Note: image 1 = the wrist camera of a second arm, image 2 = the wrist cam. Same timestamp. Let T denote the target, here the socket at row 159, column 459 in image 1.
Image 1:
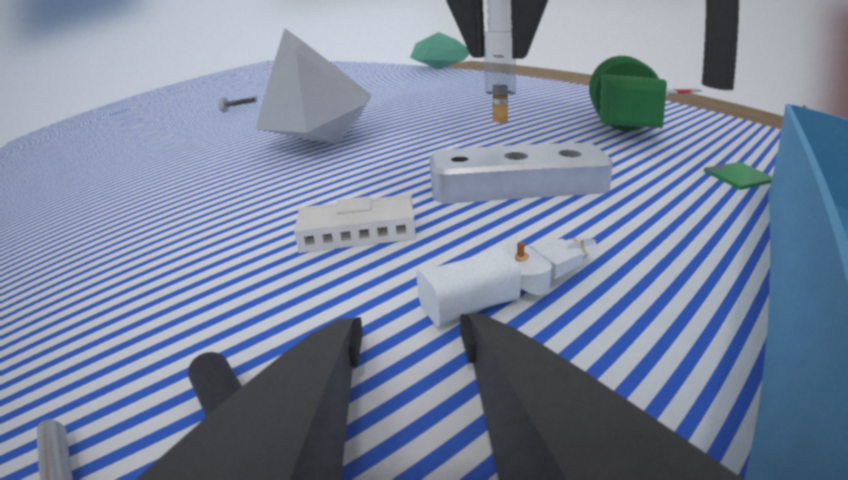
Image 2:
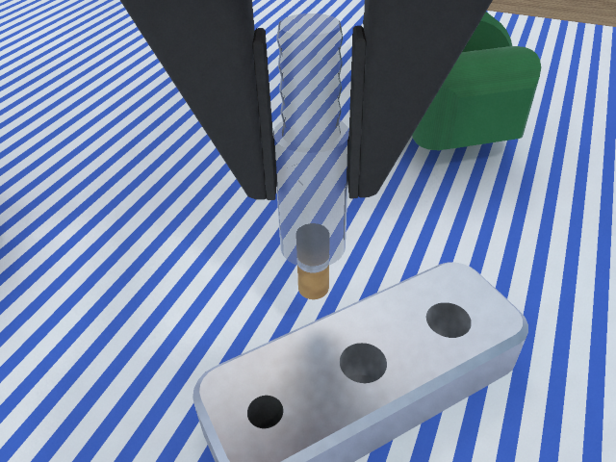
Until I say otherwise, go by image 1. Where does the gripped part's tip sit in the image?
(500, 121)
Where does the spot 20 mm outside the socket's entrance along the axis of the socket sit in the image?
(457, 109)
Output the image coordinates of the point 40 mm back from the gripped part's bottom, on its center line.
(499, 25)
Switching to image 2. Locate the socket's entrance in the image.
(265, 411)
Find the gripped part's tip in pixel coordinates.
(313, 288)
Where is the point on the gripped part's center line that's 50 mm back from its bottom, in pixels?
(310, 61)
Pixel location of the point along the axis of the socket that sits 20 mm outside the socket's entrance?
(256, 351)
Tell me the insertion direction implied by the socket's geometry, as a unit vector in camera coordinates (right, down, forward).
[0.02, 0.74, 0.67]
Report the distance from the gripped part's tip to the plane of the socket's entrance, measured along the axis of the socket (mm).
10.8 mm
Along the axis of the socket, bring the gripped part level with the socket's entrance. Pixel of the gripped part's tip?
(314, 320)
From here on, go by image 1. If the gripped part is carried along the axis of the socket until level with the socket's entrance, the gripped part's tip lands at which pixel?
(500, 145)
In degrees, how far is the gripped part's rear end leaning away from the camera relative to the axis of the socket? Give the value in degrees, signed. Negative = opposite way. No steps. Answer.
2
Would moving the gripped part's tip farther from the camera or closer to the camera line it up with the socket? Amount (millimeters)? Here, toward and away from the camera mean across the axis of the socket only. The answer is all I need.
closer, 17.2 mm
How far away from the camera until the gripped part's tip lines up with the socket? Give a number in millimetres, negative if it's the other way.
-17.2
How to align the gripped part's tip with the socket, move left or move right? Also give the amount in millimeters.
left, 16.8 mm
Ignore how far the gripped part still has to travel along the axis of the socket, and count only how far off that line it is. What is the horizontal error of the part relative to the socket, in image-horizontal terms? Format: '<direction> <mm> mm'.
right 16.8 mm
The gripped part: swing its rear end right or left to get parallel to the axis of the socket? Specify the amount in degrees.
left, 1 degree
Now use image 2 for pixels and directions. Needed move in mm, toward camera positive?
21.1 mm
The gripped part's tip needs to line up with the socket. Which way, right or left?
left
